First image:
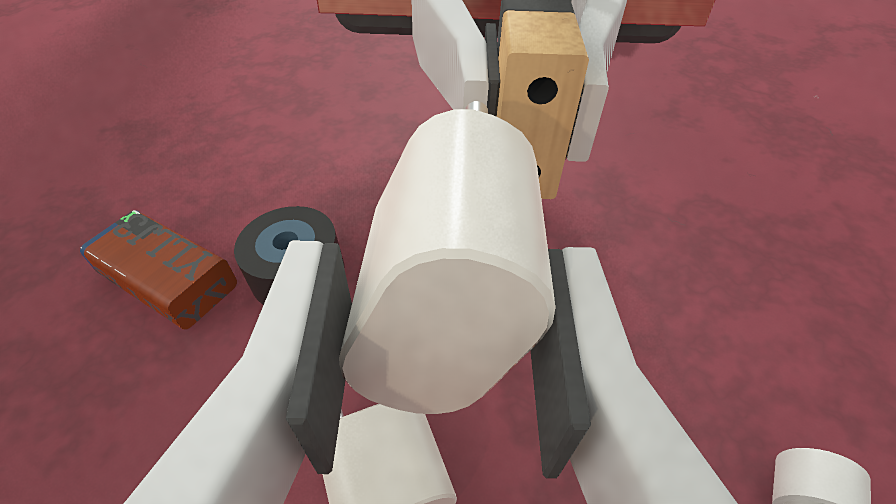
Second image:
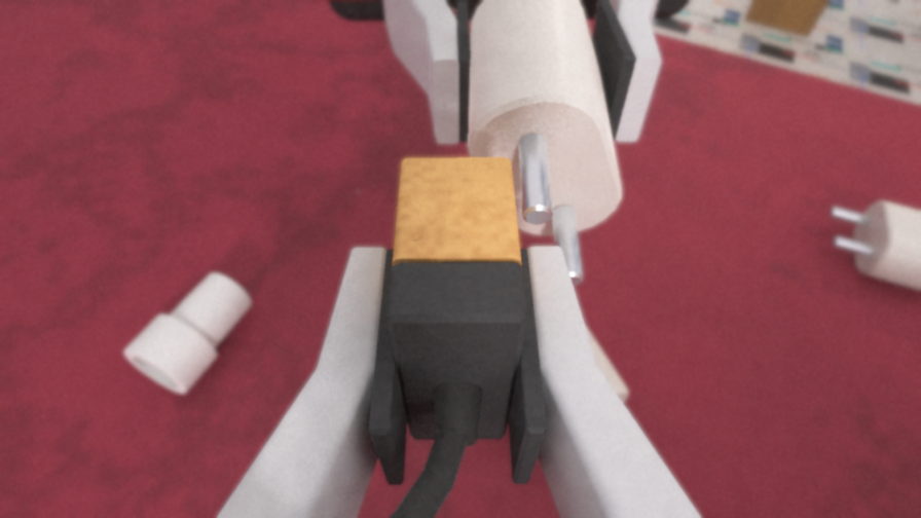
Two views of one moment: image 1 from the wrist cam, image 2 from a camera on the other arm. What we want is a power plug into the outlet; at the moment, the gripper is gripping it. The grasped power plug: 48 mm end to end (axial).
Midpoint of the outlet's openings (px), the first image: [534, 135]
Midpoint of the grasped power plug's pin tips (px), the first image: [454, 150]
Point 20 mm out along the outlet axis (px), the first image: [544, 205]
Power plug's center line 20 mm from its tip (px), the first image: [449, 213]
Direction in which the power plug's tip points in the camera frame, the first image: [0.05, -0.69, 0.72]
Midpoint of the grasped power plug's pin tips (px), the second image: [555, 252]
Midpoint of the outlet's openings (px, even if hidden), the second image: [456, 243]
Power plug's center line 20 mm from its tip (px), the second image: [547, 159]
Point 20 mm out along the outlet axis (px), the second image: [456, 155]
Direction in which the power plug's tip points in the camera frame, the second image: [-0.02, 0.84, -0.55]
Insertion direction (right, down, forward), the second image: [0.01, 0.78, -0.62]
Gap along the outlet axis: 1.0 mm
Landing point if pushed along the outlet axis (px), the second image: [556, 257]
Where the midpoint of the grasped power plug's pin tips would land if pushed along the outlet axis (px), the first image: [454, 147]
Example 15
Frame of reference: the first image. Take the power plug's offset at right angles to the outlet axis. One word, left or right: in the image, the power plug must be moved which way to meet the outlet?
right
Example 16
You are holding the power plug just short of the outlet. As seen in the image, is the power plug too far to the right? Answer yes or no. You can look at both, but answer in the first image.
No
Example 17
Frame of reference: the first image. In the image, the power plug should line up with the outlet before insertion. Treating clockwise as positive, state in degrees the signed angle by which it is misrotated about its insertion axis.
+24°
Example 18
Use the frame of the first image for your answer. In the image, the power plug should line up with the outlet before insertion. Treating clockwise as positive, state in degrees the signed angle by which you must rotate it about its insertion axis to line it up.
-24°
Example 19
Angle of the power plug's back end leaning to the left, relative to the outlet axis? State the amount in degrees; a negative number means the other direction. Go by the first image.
1
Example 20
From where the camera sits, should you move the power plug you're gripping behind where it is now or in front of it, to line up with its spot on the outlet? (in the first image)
In front
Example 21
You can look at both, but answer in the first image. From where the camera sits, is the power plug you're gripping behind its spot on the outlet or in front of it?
Behind
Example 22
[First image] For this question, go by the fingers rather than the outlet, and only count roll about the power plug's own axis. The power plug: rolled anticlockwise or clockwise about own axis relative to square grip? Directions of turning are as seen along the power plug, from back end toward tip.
Clockwise
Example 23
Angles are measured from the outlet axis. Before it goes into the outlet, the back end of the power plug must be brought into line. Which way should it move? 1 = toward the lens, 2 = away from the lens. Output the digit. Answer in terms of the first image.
2
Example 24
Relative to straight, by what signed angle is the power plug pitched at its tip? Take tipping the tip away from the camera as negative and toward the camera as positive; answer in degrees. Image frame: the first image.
-5°
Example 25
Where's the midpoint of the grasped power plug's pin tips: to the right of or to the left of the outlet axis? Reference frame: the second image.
Right
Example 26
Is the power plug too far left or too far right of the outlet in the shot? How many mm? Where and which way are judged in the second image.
Right, 14.9 mm
